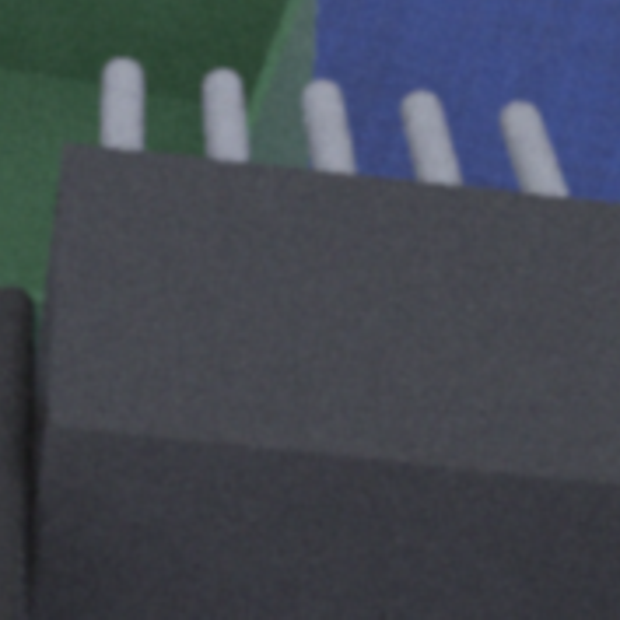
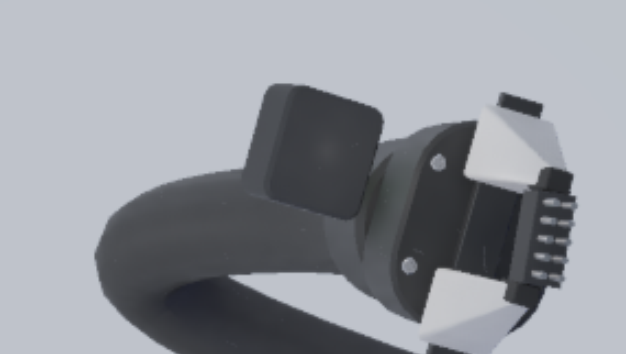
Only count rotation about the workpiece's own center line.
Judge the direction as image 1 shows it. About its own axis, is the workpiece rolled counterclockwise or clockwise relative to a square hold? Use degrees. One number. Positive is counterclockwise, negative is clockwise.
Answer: -7
